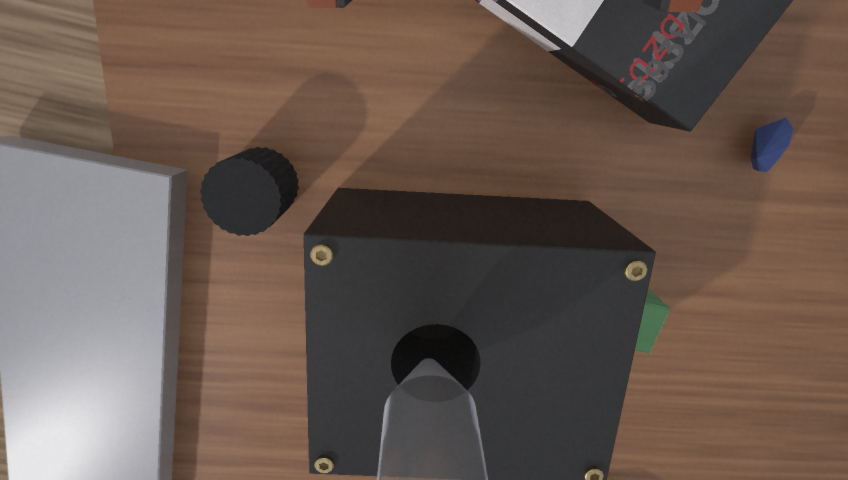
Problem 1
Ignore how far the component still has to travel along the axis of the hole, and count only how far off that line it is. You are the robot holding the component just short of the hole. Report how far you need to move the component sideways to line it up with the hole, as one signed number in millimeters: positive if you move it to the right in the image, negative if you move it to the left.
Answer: +2.2 mm
